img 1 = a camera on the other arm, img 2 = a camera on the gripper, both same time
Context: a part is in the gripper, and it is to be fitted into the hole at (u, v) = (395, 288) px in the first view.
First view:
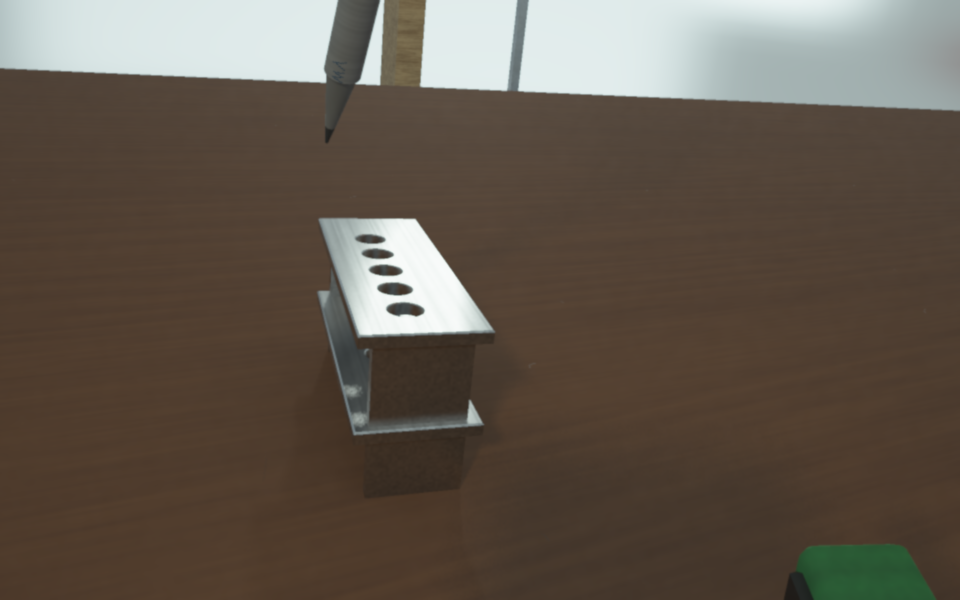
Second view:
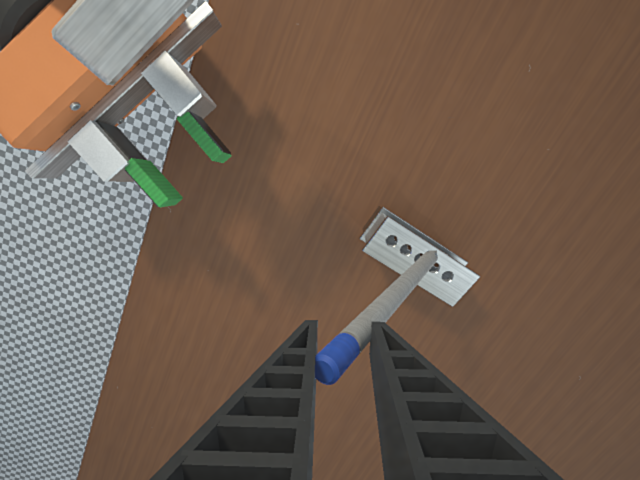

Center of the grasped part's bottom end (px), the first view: x=326, y=142
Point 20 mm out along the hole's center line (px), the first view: x=400, y=208
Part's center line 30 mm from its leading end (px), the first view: x=354, y=19
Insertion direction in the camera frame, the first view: [-0.10, 0.92, 0.38]
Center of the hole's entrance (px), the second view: x=406, y=250
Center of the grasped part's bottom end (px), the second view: x=436, y=250
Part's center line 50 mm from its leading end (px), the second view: x=417, y=271
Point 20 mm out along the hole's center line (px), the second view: x=412, y=261
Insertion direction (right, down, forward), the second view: [0.03, -0.36, 0.93]
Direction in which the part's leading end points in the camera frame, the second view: [0.47, -0.16, 0.87]
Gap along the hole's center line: 34.6 mm
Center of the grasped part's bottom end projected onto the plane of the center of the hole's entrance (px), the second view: x=422, y=231
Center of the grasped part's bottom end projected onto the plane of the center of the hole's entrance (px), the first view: x=323, y=288

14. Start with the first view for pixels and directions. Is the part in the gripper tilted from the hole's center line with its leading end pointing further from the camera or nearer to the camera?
Further

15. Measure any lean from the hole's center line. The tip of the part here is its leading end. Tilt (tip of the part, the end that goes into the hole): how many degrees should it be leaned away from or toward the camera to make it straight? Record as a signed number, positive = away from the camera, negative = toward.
-26.3°

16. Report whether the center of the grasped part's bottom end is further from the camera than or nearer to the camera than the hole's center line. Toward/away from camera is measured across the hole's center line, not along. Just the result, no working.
Nearer

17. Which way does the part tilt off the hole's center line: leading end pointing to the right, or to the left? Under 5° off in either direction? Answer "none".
Left

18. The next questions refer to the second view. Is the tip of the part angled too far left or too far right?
Too far right

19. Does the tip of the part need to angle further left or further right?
Further left

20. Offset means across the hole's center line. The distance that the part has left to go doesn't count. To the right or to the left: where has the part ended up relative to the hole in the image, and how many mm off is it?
To the right, 9.7 mm

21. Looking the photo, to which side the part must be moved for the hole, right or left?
Left
